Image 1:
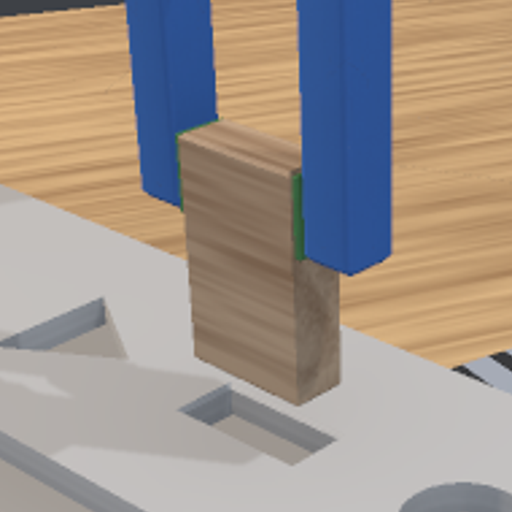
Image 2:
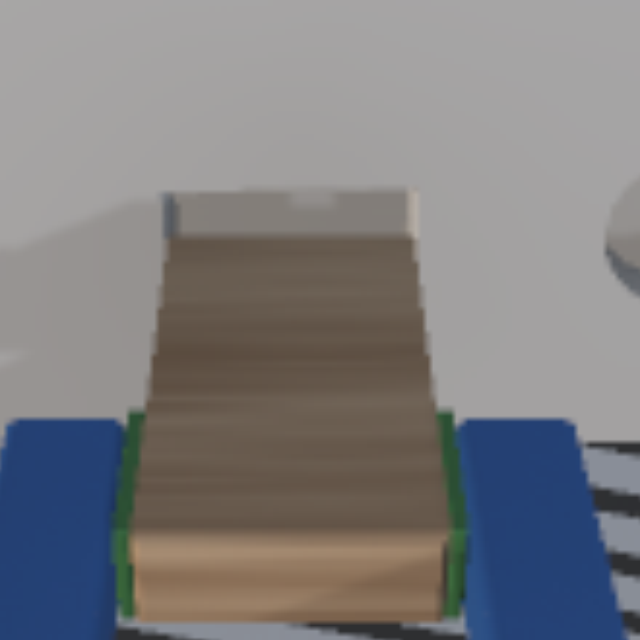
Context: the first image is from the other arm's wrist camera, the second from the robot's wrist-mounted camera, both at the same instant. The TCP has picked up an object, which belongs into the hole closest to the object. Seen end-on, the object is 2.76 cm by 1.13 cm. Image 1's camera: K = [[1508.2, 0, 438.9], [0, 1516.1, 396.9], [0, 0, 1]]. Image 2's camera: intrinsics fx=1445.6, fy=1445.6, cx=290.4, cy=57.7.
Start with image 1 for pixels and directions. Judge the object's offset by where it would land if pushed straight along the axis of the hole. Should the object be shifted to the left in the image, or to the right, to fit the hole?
It should be shifted to the left.
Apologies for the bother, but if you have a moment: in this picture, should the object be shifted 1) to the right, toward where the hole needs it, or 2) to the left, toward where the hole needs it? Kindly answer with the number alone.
2
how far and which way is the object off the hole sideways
1.8 mm right
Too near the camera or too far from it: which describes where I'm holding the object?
Too far from it.
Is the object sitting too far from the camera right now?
Yes
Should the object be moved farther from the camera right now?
No
